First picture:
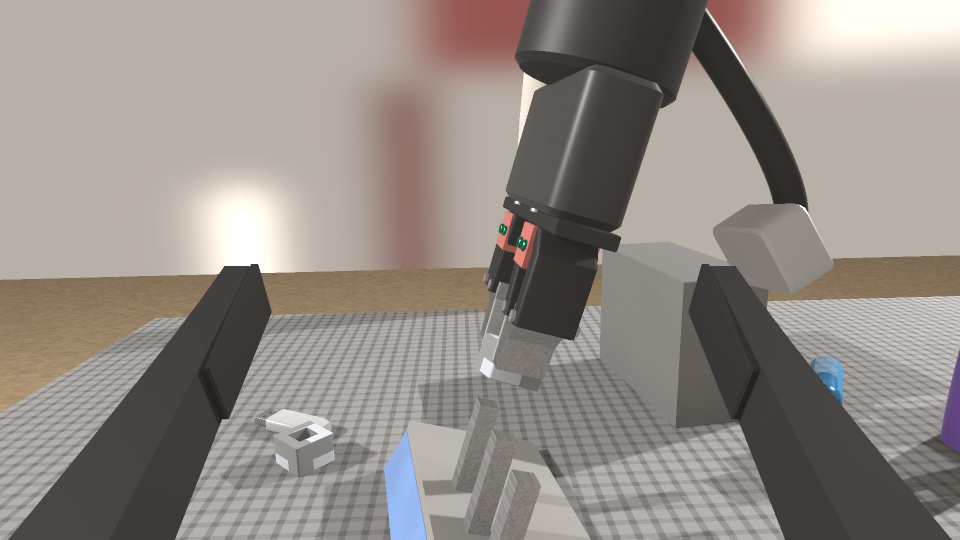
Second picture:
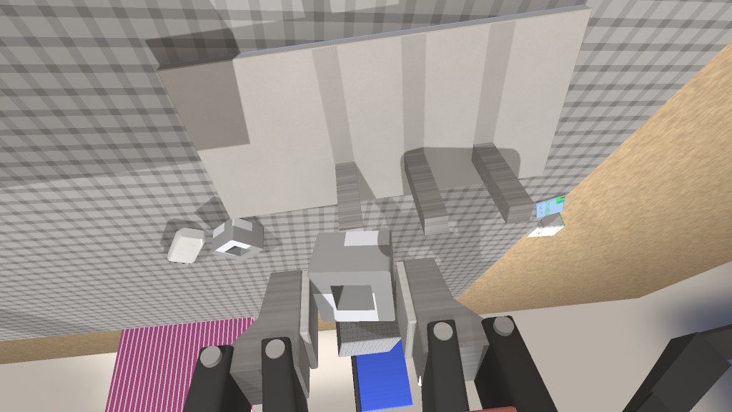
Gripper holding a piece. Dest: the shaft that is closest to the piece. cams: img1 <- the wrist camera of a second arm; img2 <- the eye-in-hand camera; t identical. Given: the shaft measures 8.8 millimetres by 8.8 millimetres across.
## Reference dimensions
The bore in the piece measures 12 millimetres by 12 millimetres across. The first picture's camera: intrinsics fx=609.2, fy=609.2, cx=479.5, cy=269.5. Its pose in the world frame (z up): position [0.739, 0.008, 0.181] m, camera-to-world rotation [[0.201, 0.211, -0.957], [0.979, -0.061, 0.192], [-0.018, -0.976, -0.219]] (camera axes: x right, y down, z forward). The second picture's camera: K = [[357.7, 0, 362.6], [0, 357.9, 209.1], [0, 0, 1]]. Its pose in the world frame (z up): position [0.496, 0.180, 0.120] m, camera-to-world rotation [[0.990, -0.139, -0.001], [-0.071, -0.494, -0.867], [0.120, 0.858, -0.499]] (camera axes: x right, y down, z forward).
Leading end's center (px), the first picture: (505, 379)
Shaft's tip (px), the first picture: (488, 402)
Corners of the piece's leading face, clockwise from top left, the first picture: (474, 366), (520, 379), (538, 392), (488, 378)
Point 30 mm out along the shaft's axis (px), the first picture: (506, 340)
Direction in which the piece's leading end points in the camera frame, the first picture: [-0.30, 0.95, -0.03]
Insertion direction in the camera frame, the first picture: [-0.28, 0.95, 0.15]
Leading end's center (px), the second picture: (358, 257)
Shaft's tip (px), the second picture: (352, 237)
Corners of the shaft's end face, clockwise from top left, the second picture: (339, 230), (363, 227), (365, 243), (342, 247)
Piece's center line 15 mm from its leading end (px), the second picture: (353, 293)
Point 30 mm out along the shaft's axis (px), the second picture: (359, 308)
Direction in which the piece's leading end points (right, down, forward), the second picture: [0.08, -0.63, 0.77]
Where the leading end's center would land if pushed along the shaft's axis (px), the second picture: (355, 229)
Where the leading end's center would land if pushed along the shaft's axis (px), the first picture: (497, 405)

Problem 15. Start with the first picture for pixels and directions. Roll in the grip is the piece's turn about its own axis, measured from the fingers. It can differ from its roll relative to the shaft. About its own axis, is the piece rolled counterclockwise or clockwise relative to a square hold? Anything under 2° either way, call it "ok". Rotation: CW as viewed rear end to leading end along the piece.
Counterclockwise

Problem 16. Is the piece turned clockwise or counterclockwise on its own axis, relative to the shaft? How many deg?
Counterclockwise, 1°

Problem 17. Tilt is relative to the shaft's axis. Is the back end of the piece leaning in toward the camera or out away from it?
away

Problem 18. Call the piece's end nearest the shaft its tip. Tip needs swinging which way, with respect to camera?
Away from the camera.

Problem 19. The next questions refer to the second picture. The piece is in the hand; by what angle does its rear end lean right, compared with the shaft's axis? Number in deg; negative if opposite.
-10
